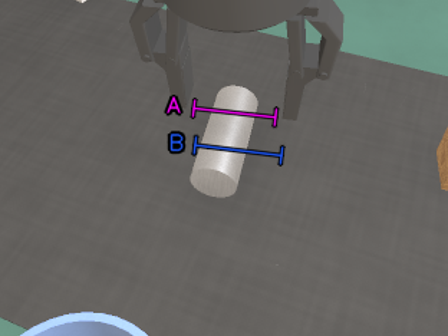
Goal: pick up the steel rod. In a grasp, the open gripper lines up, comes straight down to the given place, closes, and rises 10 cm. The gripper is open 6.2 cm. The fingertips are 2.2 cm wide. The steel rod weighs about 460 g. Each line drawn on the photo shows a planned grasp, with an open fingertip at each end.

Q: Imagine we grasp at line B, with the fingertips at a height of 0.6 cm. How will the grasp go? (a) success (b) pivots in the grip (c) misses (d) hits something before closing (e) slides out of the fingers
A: a
